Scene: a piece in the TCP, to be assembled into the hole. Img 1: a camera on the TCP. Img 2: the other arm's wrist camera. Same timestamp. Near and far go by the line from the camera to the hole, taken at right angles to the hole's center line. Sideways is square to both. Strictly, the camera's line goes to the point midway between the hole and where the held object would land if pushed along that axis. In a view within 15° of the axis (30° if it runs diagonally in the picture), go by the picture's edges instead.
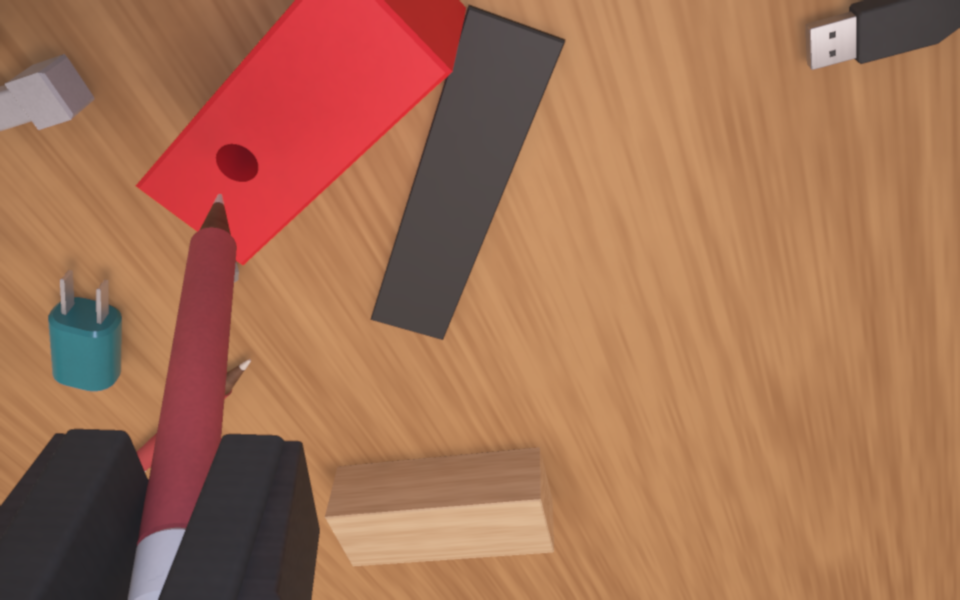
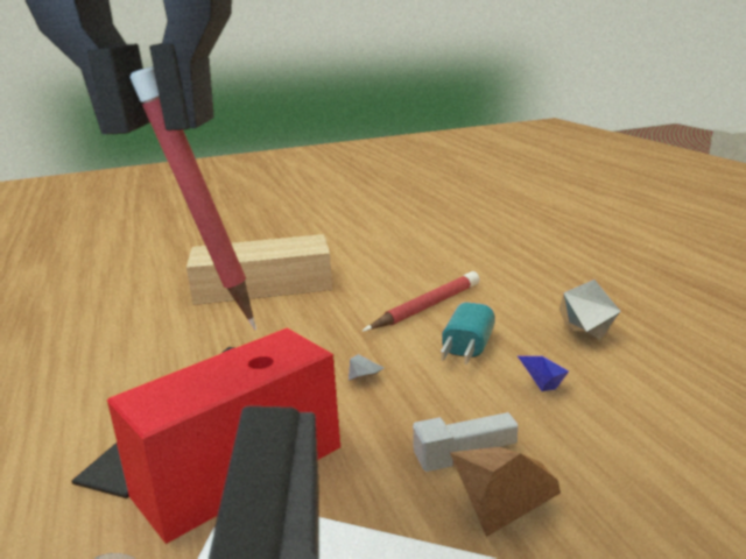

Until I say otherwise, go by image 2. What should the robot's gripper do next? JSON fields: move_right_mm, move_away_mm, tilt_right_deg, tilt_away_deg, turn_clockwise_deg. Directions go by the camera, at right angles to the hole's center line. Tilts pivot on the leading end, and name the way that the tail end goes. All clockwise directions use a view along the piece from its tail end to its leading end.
{"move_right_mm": 0.4, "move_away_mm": -0.7, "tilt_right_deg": 15, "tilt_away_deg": -4, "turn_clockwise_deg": 0}
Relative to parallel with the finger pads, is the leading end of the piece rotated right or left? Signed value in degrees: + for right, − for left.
13.6
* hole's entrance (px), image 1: [237, 163]
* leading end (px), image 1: [219, 195]
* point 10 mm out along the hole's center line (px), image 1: [224, 182]
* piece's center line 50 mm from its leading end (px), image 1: [202, 330]
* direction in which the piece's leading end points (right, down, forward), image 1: [-0.21, -0.61, 0.76]
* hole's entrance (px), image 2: [260, 362]
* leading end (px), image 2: [255, 329]
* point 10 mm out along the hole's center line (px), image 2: [257, 341]
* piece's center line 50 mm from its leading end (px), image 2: [206, 216]
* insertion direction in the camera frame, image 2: [0.05, 0.92, 0.39]
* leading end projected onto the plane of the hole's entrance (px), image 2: [259, 362]
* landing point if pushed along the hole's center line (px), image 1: [239, 165]
